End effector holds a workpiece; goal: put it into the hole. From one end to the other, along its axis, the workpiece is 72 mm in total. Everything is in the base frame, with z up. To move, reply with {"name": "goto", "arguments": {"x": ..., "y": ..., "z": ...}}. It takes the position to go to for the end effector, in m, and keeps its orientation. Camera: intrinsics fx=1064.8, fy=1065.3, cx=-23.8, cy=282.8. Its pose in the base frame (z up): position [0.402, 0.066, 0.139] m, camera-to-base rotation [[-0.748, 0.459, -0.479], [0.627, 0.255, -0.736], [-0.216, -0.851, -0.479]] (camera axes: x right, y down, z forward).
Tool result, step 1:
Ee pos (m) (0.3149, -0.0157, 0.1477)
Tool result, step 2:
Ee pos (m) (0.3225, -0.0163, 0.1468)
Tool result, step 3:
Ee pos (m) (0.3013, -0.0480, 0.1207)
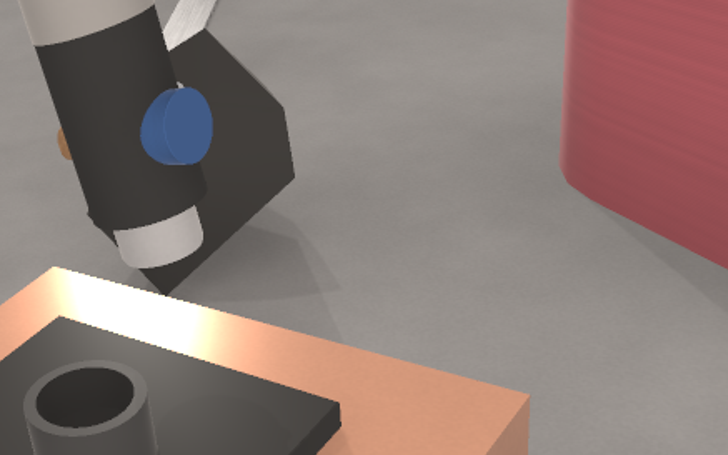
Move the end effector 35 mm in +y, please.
{"name": "goto", "arguments": {"x": 0.3013, "y": -0.0130, "z": 0.1207}}
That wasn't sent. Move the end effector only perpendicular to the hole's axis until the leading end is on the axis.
{"name": "goto", "arguments": {"x": 0.3242, "y": -0.0452, "z": 0.1207}}
